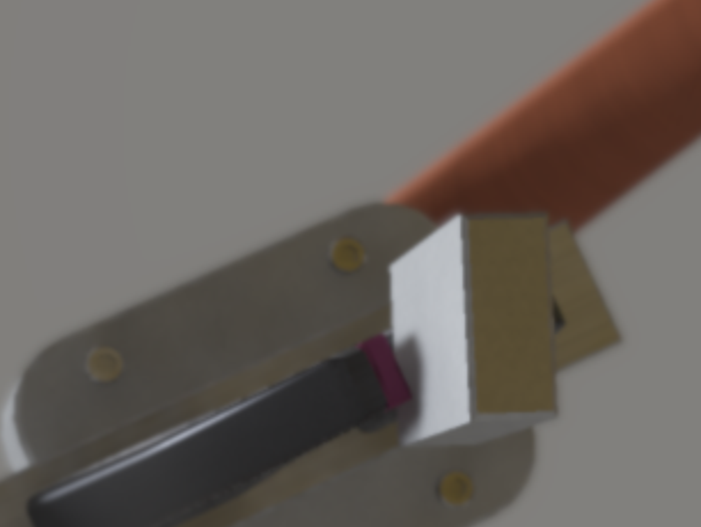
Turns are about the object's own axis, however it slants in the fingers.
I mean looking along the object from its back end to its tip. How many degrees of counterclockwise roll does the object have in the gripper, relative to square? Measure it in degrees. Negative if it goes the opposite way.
22.8
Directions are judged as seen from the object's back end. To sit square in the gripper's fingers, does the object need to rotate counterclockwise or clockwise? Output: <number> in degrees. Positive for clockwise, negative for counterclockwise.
22.8
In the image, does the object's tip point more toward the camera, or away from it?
toward
